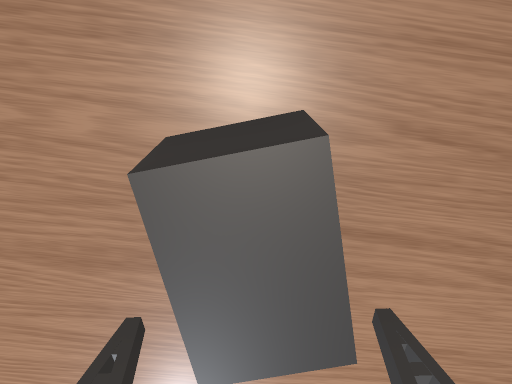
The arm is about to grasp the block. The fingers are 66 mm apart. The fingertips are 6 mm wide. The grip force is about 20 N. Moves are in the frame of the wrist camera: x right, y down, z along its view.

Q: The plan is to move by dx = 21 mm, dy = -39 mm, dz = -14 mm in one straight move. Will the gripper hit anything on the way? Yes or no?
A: Yes

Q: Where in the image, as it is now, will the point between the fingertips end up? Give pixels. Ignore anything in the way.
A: [343, 182]

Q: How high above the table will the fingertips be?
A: 40 mm
